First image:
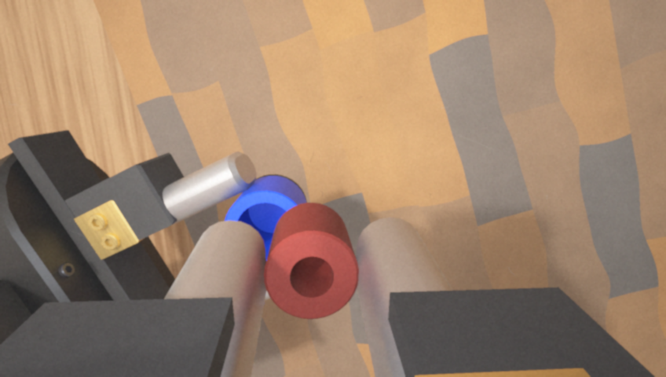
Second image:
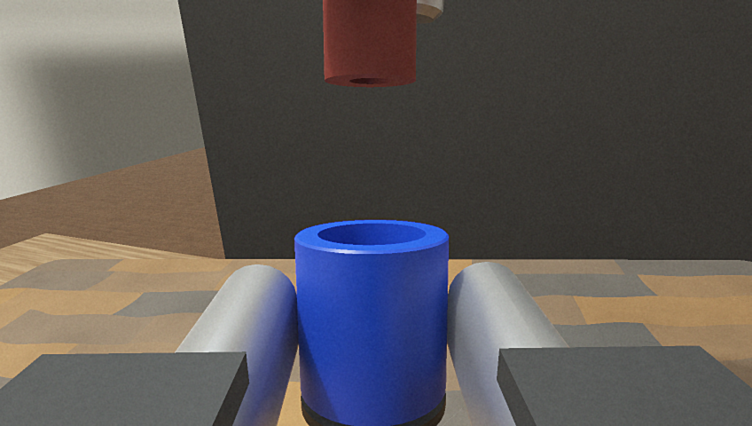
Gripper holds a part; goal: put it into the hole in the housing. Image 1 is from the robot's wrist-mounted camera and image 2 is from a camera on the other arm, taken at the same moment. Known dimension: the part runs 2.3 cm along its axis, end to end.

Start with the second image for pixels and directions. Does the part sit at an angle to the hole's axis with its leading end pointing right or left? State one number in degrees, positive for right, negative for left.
0
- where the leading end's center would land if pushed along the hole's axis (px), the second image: (371, 217)
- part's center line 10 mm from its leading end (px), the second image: (369, 30)
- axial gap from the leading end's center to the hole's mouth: 28.7 mm
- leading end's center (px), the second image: (370, 81)
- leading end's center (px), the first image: (310, 238)
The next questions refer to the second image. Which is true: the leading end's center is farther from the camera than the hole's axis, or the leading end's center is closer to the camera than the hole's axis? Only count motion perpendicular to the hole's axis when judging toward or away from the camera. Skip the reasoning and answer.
farther
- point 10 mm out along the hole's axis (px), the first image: (261, 241)
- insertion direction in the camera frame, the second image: [0.01, 0.99, 0.16]
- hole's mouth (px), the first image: (265, 231)
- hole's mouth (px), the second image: (371, 232)
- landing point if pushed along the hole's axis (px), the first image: (310, 209)
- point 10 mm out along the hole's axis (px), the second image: (371, 177)
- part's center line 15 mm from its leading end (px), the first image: (311, 261)
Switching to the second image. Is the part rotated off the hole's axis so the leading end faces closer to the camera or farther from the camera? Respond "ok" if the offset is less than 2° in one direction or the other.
ok
